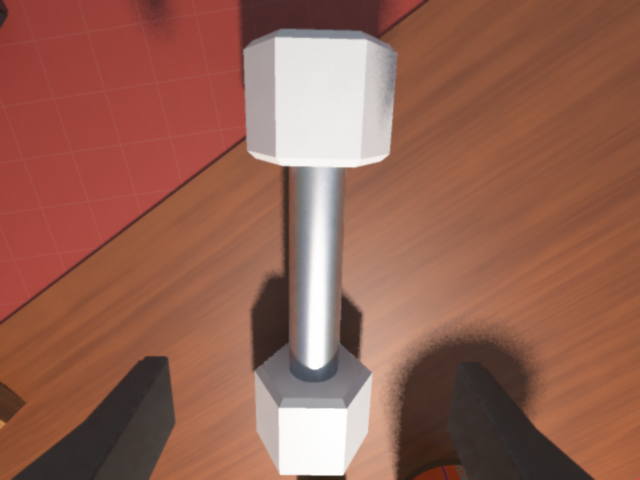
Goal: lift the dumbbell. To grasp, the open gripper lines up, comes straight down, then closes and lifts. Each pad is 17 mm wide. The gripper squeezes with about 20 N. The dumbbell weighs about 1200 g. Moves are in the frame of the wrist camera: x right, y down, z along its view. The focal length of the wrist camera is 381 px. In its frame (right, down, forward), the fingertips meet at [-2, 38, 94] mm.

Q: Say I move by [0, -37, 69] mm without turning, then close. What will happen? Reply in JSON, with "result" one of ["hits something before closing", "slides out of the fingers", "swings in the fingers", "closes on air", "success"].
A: {"result": "slides out of the fingers"}

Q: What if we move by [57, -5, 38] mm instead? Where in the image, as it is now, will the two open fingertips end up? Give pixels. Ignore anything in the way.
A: [378, 331] and [576, 335]

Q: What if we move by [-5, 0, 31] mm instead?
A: [195, 353] and [404, 357]
